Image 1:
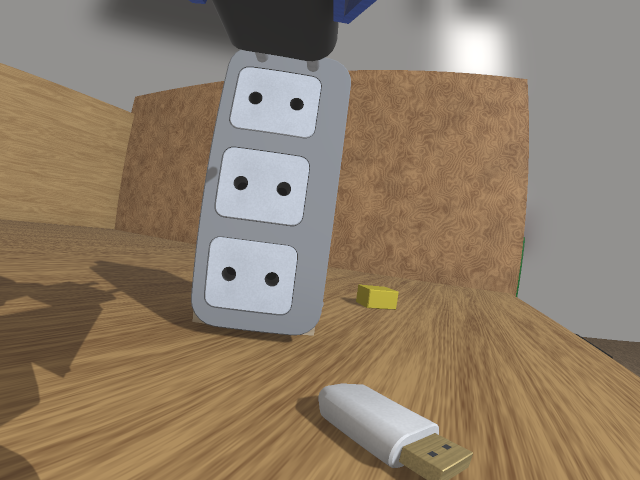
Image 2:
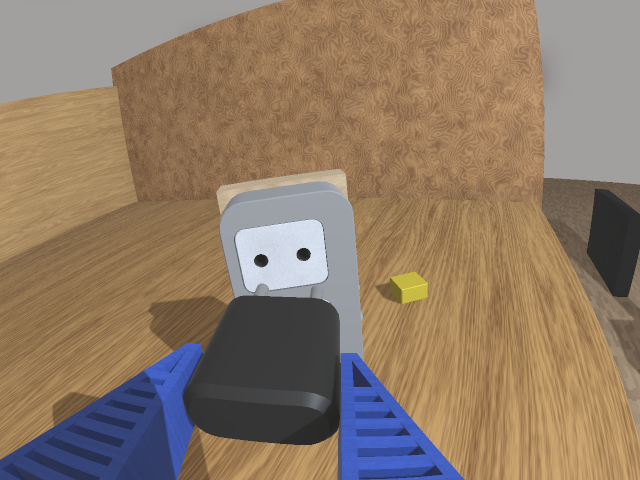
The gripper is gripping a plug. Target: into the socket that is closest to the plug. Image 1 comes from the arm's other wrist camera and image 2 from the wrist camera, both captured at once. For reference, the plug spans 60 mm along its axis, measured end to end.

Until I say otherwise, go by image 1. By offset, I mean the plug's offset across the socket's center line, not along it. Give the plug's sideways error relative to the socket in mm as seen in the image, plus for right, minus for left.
+2 mm

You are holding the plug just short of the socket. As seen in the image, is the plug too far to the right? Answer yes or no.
Yes

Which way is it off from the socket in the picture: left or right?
Right

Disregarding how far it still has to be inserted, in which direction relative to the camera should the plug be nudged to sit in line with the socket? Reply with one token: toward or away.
toward

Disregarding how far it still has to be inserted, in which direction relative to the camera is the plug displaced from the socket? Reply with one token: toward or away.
away

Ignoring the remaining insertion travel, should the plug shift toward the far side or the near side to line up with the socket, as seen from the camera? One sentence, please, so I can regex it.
It should shift toward the near side.

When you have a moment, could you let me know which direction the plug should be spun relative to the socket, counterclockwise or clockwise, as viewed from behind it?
Counterclockwise

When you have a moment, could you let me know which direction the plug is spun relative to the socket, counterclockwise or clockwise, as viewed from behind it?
Clockwise

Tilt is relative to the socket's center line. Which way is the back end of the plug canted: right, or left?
It's canted left.

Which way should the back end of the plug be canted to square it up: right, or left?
It should be canted right.
